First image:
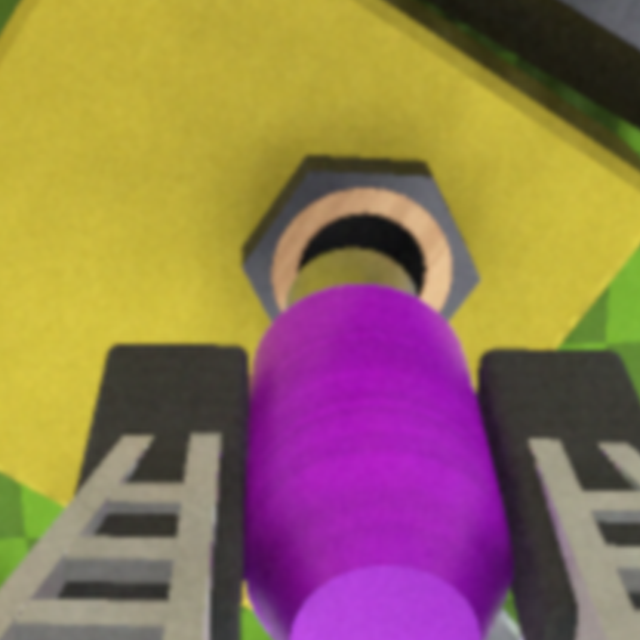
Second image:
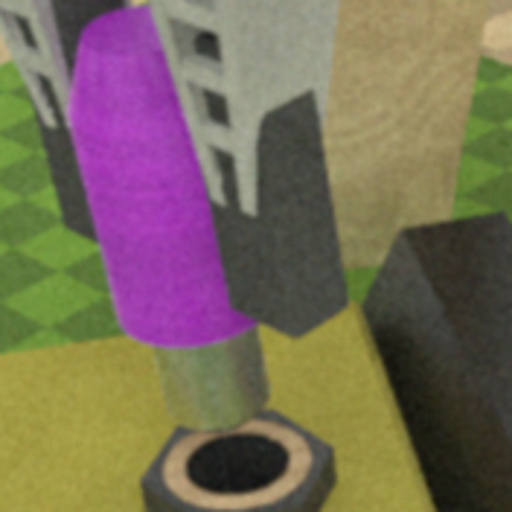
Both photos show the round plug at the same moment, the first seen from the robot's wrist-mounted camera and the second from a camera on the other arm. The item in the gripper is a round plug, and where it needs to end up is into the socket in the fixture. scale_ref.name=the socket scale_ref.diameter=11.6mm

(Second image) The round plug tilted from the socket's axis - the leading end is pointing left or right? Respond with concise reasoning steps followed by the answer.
Leading end at (221, 411)
30 mm back along its center line: (168, 164)
If it were straight, that would be at (187, 163)
The difference has a component of 19.0 px left
At about 10.35 px/mm, that's 19.0 / 10.35 = 1.8 mm
Its rear end leans asin(1.8 / 30) = 3° that way, so its leading end points right
Final answer: right
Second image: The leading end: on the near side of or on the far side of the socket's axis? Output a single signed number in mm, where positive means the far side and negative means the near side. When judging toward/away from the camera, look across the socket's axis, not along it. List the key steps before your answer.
The second image: leading end at (221, 411), socket at (237, 463)
The first image: leading end at (350, 301), socket at (361, 273)
Let g be the gap along the axis, d the offset away from the second image's camera, and s the offset to the right in the second image
s ≈ -0.9 mm
In the second image it looks 5.8 mm out along the axis: 0.8 g + 0.6 d = 5.8
In the first image it looks 2.0 mm out along the axis: 0.39 g - 0.72 d - 0.57 s = 2.0
Solving: g = 6.3 mm, d = 1.3 mm
Final answer: 1.3
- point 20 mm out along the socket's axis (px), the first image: (387, 373)
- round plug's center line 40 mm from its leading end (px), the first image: (380, 596)
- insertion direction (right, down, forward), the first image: [-0.01, -0.36, 0.93]
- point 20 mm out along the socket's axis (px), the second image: (216, 308)
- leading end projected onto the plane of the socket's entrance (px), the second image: (228, 457)
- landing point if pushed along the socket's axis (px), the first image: (344, 273)
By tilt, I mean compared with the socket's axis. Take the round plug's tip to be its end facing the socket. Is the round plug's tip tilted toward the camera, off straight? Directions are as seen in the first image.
Yes.
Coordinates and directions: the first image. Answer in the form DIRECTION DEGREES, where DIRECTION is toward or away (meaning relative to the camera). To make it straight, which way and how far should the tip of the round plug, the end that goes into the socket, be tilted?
away 2
